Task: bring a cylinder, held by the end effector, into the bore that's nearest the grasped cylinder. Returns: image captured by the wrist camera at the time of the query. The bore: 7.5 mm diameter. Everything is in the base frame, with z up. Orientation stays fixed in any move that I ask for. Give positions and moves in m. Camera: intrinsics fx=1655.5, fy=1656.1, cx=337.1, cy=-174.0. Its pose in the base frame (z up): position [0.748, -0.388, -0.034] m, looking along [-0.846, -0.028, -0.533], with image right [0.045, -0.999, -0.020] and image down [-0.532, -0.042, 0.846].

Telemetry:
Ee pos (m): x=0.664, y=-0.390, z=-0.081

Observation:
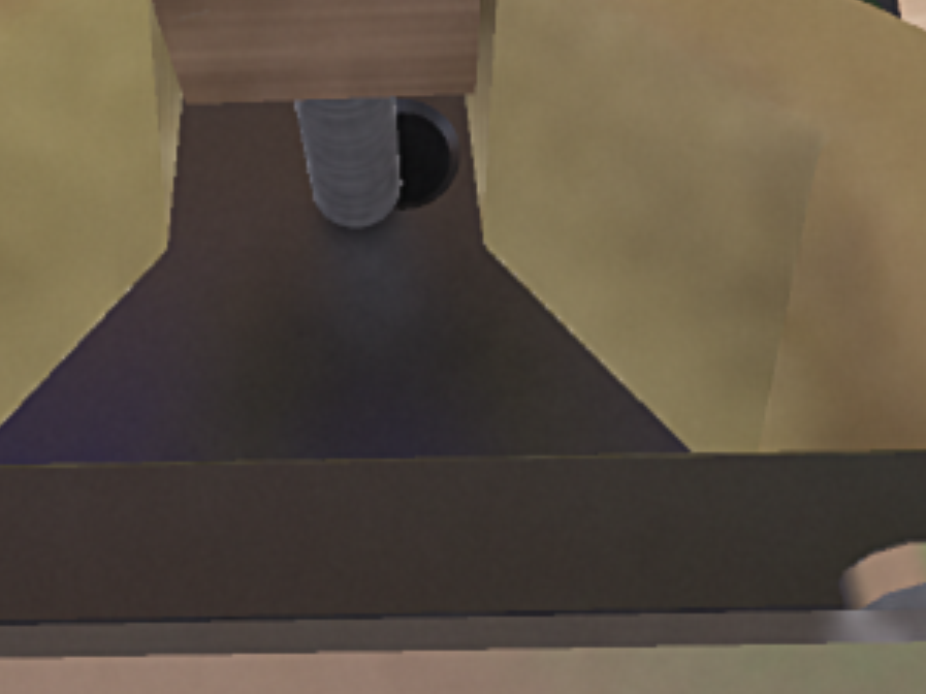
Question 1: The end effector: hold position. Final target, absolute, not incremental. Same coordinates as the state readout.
x=0.664, y=-0.390, z=-0.081

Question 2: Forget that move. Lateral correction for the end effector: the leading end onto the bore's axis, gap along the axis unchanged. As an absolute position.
x=0.664, y=-0.393, z=-0.084
